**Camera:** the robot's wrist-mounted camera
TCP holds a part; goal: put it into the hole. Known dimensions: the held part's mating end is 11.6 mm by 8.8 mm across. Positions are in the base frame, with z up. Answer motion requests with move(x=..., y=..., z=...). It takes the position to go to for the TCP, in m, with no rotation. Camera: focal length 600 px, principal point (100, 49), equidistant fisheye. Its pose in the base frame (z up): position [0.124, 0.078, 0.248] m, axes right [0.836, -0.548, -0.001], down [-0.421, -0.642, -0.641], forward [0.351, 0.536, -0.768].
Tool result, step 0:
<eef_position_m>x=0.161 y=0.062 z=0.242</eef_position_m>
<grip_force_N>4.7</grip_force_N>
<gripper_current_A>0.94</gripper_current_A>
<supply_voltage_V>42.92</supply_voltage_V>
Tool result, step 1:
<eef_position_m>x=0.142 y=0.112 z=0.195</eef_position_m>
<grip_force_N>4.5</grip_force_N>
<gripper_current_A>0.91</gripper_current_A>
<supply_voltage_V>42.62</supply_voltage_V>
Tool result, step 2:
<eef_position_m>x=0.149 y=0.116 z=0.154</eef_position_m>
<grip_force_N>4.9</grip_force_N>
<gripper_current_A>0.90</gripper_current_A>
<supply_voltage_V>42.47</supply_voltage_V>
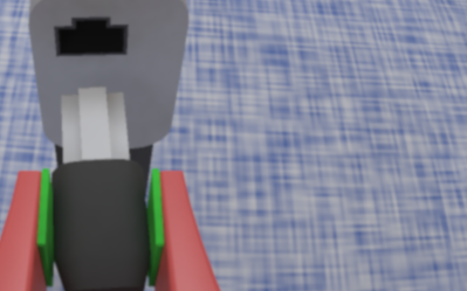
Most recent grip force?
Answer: 4.9 N

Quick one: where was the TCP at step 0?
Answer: x=0.161 y=0.062 z=0.242

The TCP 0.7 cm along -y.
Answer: move(x=0.149, y=0.109, z=0.154)
